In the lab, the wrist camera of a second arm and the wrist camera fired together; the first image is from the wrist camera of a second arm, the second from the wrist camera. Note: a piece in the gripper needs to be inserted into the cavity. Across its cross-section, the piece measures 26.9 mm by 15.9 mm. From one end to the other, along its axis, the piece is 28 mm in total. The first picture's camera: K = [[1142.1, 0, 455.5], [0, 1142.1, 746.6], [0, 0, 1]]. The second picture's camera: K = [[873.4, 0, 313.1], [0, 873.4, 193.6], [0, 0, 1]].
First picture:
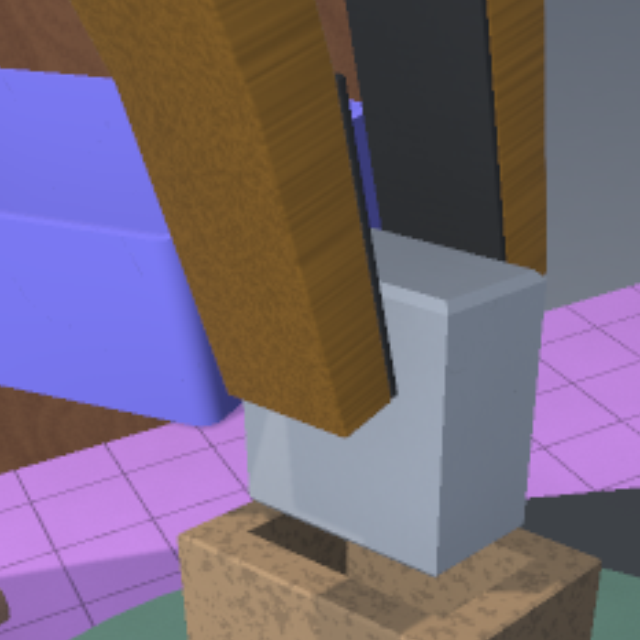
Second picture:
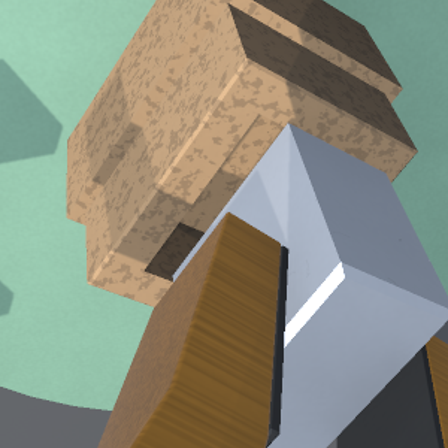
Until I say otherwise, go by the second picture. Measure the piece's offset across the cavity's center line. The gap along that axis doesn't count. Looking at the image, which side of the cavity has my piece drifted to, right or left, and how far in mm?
Right, 3.1 mm
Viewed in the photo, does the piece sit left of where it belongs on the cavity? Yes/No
No
